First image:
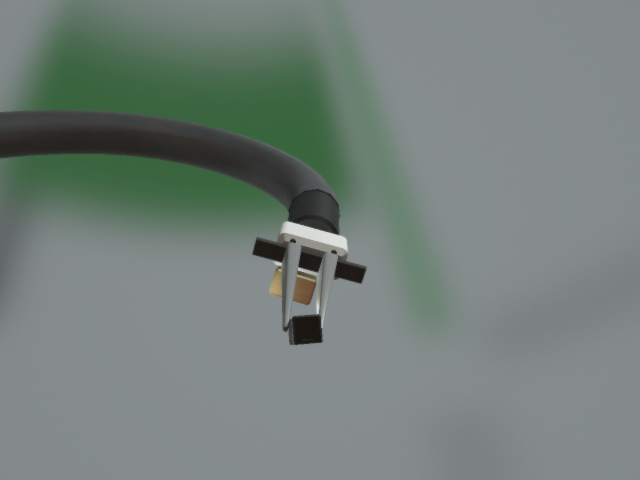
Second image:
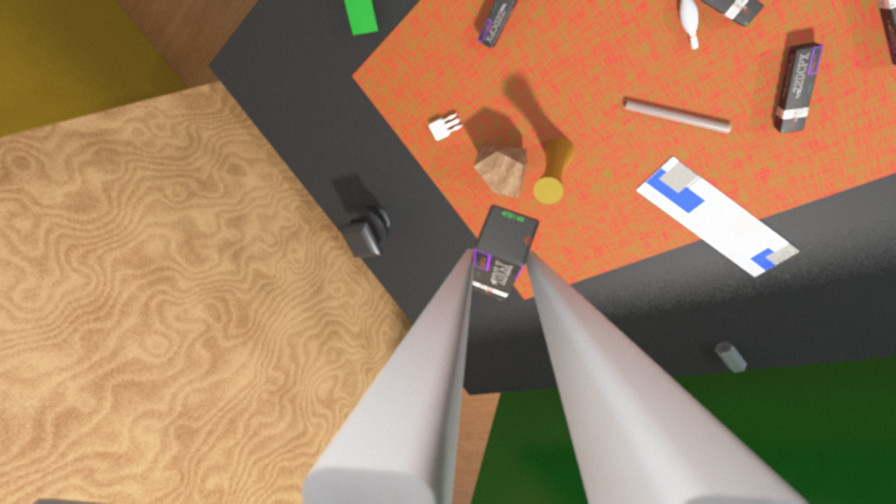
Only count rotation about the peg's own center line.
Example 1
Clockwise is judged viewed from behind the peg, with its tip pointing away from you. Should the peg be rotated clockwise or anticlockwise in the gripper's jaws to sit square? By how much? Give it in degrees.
19° anticlockwise
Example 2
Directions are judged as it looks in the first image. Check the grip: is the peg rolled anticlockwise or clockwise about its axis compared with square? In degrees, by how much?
19° anticlockwise
